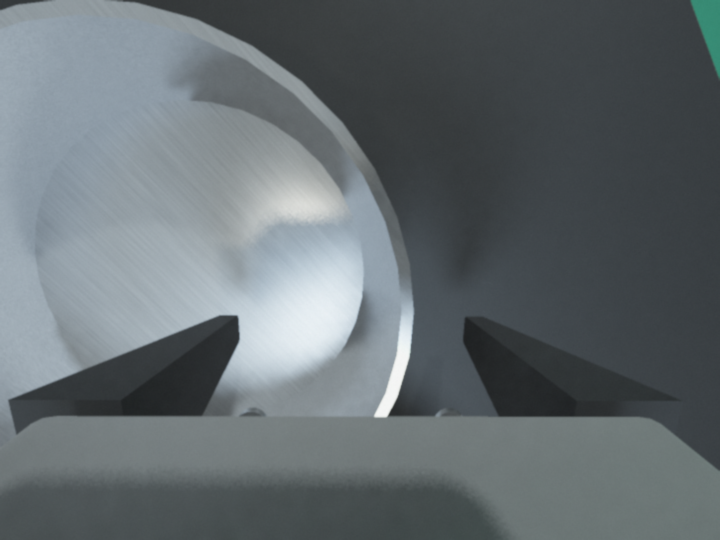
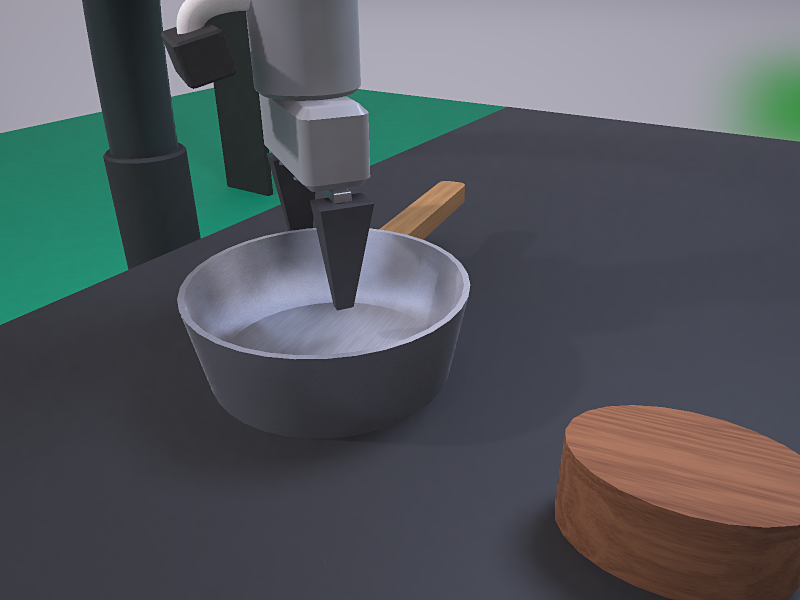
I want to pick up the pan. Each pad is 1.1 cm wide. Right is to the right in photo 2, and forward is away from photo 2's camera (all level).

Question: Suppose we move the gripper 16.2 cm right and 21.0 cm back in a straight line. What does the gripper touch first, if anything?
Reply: The pan
